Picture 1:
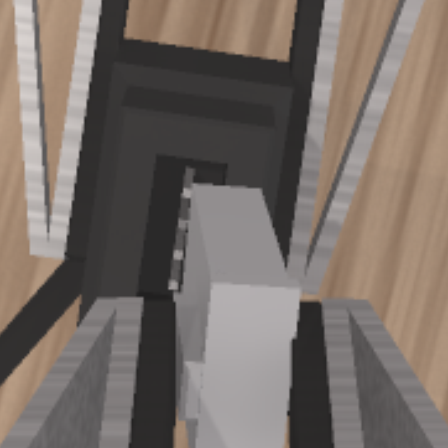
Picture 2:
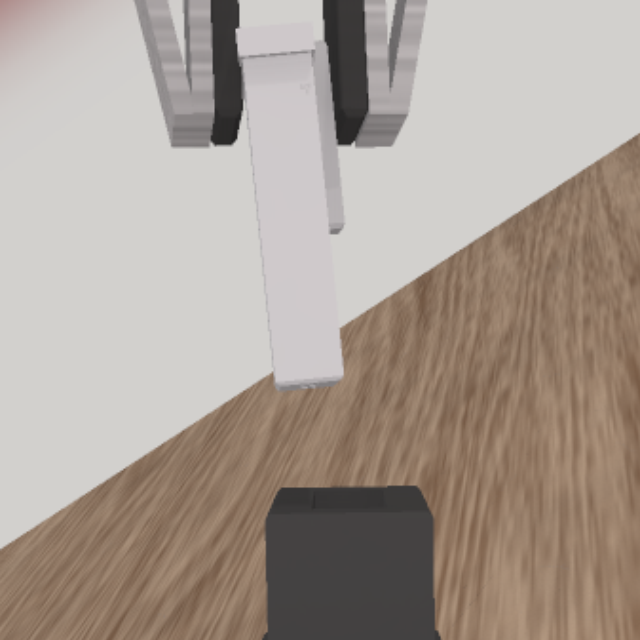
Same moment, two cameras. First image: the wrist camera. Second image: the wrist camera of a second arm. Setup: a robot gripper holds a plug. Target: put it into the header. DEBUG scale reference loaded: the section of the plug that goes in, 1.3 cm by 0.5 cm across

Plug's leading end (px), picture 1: (217, 269)
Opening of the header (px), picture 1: (179, 243)
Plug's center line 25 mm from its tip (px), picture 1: (244, 394)
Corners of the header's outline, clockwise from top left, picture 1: (156, 153), (227, 164), (202, 332), (132, 322)
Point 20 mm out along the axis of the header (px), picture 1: (172, 309)
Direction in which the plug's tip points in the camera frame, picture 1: [-0.10, -0.24, 0.97]
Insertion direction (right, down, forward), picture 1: [-0.03, -0.16, 0.99]
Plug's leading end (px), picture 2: (308, 386)
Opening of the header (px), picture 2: (348, 498)
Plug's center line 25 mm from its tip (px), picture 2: (274, 56)
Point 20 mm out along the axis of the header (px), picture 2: (344, 236)
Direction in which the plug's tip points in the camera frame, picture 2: [0.10, 0.99, 0.05]
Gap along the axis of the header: 8.8 mm
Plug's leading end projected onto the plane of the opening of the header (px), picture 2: (310, 500)
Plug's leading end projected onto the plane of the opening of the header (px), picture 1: (218, 243)
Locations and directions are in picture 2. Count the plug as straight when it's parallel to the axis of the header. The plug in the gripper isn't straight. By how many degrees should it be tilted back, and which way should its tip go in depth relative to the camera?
3.8°, tip away from the camera
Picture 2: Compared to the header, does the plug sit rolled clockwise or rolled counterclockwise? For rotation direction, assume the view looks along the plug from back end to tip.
Counterclockwise
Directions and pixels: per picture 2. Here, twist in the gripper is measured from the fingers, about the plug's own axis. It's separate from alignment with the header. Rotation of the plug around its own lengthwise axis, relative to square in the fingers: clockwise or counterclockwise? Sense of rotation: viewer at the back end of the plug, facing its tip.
Clockwise
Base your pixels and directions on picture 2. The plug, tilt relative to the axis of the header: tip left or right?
Right
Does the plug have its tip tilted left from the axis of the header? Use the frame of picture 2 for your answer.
No
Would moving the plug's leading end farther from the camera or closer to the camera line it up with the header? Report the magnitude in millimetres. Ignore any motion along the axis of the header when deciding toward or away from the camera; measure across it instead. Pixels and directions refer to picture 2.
Farther, 0.4 mm
